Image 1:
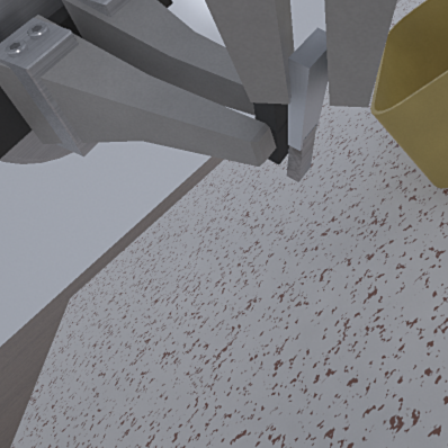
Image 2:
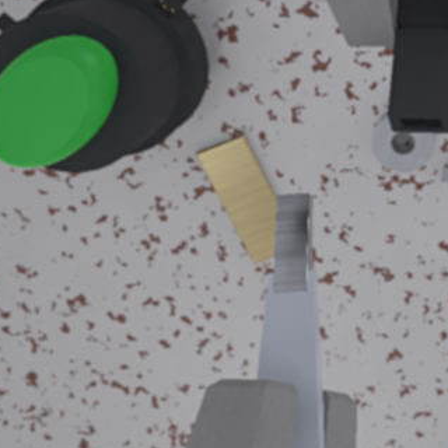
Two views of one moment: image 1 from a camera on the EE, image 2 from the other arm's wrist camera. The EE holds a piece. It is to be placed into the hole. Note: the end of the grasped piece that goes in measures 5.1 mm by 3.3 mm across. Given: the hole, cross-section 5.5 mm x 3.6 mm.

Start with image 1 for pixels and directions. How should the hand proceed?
Swing the piece's tail end 5° left and 3° closer to the camera, pivoting on its tip. Move the piece 5 mm left and 30 mm farther from the camera. Then guide it straight in.

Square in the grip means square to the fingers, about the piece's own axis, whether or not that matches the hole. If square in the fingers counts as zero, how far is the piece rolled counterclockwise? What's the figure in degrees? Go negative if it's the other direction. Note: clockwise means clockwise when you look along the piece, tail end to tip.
-26

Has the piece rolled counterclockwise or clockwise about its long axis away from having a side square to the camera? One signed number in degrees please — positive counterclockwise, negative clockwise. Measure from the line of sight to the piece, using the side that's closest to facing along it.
-26

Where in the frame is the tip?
[298, 171]

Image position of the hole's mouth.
[272, 83]

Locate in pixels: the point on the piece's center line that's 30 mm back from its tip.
[310, 75]

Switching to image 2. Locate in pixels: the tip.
[295, 196]

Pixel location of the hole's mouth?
[421, 124]

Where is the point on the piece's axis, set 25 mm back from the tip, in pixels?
[290, 363]

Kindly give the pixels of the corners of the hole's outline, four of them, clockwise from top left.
[400, 118], [440, 119], [442, 129], [402, 128]

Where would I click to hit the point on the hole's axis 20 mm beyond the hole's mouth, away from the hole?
[410, 271]

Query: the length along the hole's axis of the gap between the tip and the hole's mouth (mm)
5 mm

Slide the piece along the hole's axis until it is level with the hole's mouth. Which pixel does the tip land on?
[299, 168]

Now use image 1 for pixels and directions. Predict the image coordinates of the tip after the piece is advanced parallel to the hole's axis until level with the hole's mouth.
[299, 182]

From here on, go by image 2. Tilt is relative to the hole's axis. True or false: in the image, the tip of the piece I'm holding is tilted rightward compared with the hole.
False

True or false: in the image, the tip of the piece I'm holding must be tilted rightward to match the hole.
True
